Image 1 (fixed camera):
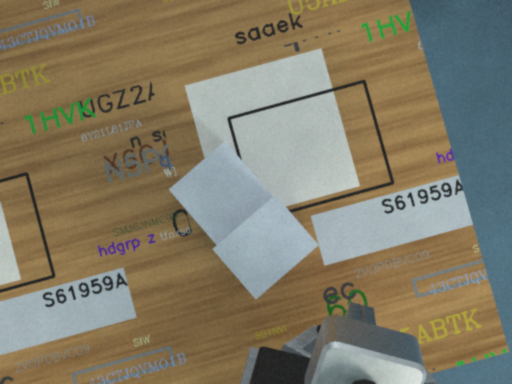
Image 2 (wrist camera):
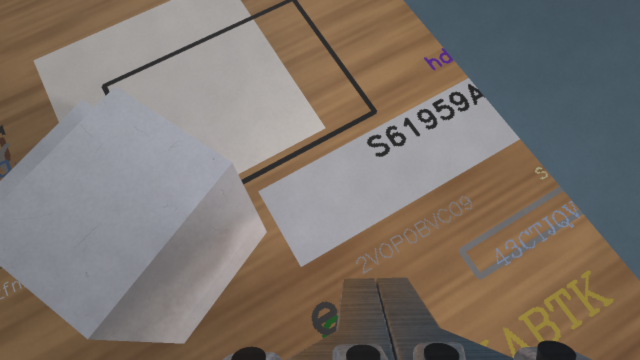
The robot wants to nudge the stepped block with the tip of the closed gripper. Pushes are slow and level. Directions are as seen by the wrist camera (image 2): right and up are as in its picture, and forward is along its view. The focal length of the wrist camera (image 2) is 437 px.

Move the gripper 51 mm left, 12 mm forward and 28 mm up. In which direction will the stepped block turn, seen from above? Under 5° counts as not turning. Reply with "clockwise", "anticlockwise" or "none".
anticlockwise

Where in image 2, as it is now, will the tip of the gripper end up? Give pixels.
[143, 171]

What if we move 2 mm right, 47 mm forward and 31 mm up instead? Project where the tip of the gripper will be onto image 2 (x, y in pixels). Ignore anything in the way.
[361, 163]

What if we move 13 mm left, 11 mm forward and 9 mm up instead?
[311, 258]

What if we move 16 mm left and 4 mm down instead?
[296, 334]
